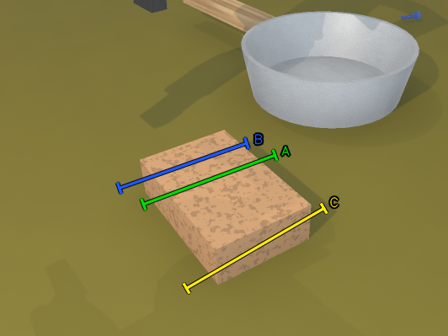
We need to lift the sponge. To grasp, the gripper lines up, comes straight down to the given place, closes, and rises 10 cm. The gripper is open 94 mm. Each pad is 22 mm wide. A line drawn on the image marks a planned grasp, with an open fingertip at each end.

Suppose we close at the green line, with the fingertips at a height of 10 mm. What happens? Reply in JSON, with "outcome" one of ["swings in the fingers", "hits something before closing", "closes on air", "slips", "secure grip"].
{"outcome": "secure grip"}
